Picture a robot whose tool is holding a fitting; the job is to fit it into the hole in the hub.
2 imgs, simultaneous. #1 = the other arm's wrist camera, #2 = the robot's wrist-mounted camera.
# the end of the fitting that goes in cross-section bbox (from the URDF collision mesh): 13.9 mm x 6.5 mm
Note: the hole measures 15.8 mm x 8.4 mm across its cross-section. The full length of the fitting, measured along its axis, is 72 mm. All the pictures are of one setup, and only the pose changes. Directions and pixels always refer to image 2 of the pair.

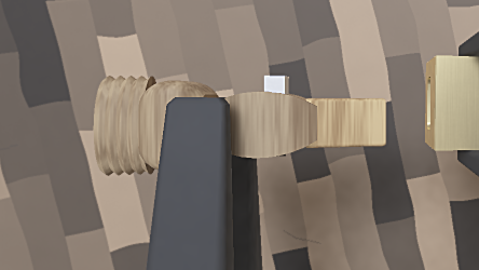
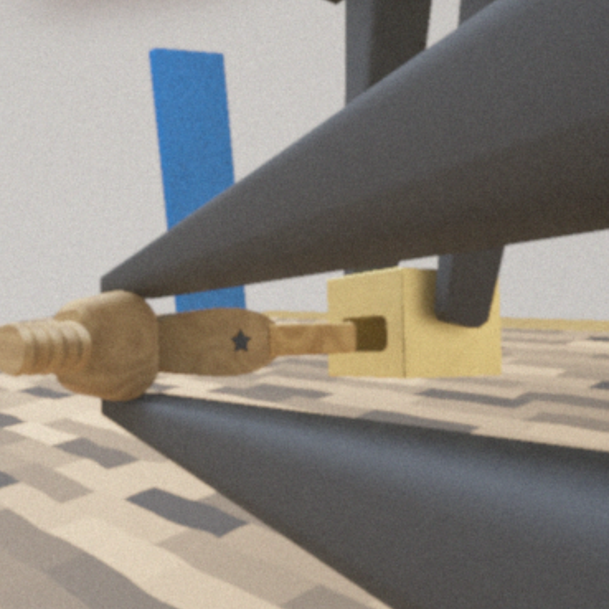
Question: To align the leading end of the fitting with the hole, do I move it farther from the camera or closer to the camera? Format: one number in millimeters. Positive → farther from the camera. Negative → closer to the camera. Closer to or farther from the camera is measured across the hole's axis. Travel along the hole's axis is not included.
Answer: 5.6
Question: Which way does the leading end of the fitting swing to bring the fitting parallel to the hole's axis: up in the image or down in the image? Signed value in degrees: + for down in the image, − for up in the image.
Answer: 1
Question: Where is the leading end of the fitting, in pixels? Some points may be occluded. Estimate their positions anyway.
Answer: [334, 337]
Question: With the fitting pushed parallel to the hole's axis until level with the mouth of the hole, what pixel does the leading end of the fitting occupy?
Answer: [380, 337]

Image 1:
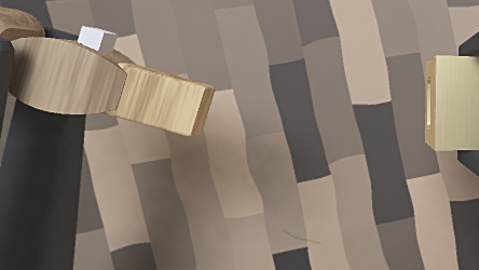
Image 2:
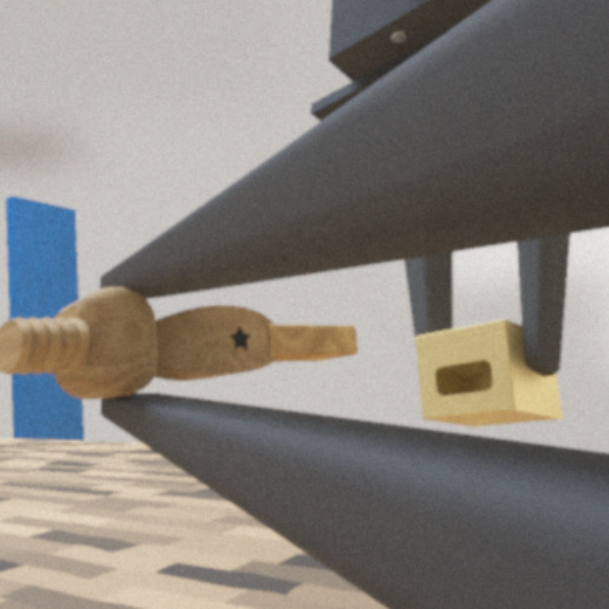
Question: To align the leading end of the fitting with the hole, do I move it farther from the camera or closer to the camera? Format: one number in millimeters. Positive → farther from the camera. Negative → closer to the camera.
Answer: 2.4
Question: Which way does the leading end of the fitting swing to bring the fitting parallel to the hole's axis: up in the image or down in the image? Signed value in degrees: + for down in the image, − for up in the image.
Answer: 11
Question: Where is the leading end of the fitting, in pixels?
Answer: [336, 343]
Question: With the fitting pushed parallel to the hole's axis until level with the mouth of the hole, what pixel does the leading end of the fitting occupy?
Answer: [472, 376]

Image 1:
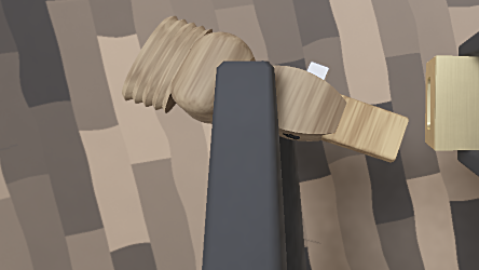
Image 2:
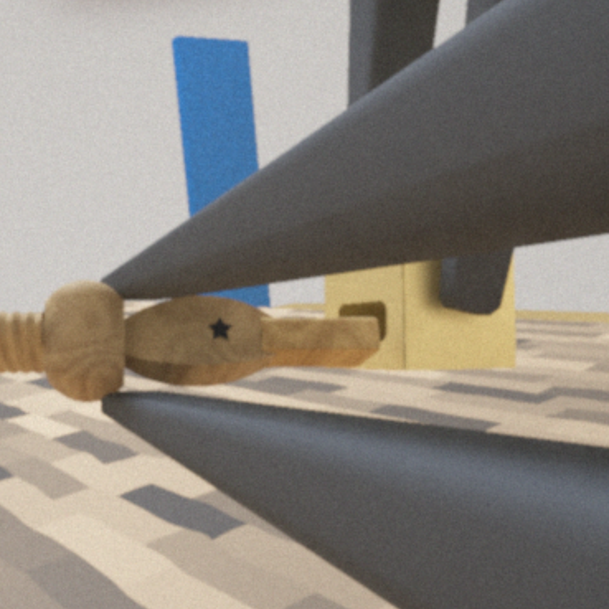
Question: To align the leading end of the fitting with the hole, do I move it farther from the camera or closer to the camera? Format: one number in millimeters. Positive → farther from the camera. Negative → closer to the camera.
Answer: 11.5
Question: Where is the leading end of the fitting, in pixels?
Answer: [366, 343]
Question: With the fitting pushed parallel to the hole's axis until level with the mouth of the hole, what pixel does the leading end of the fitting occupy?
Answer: [399, 342]

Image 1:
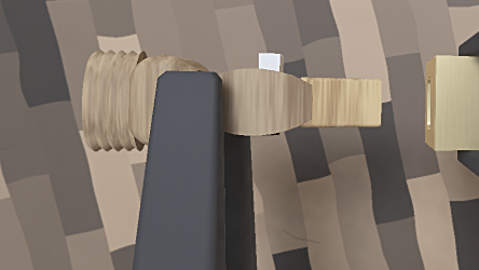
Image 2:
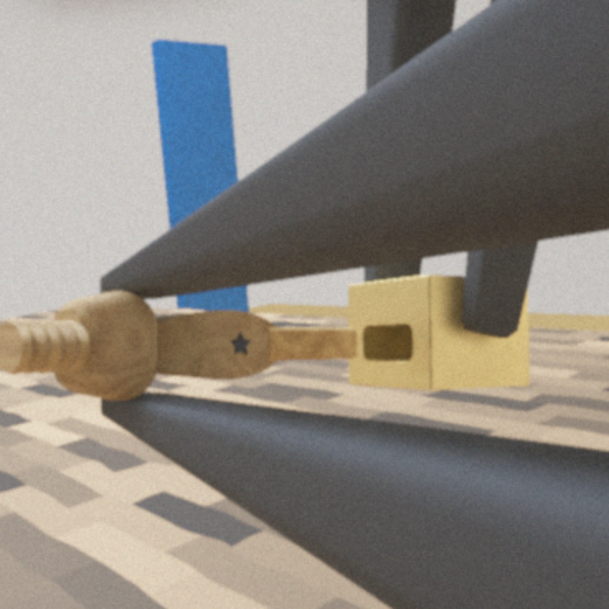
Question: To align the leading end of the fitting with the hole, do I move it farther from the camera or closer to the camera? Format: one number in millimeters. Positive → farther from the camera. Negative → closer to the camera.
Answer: 0.0
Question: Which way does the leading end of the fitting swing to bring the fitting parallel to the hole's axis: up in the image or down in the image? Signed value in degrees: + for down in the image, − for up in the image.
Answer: 0
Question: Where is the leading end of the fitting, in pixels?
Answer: [336, 343]
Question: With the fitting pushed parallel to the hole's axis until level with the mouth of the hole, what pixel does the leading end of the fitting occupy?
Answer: [386, 342]

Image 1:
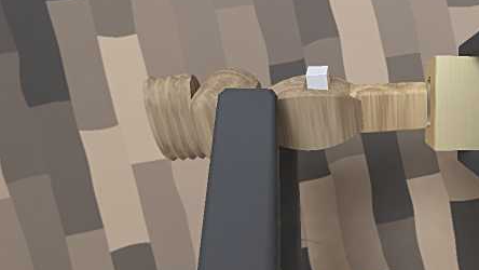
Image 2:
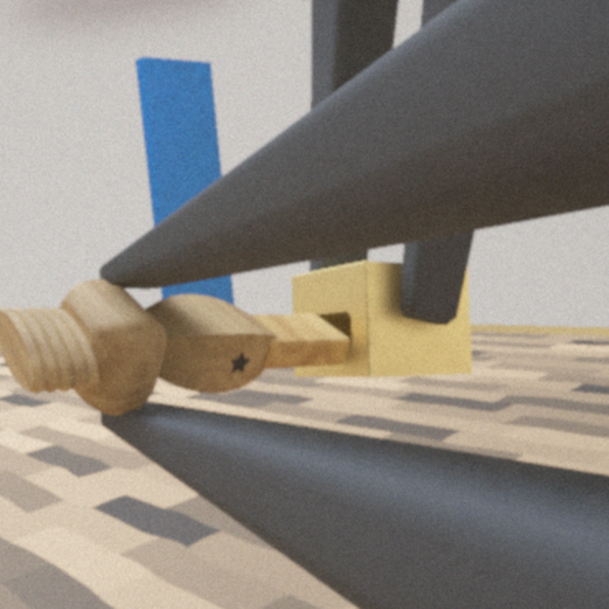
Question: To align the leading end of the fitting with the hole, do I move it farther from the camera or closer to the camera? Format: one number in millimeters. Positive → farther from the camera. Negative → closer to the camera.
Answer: 0.7
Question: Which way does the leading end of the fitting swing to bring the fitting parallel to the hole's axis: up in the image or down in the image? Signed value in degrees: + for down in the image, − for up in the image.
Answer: 1
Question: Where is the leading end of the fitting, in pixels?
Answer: [327, 338]
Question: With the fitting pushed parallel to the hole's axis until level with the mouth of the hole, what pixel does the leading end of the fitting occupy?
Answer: [329, 338]
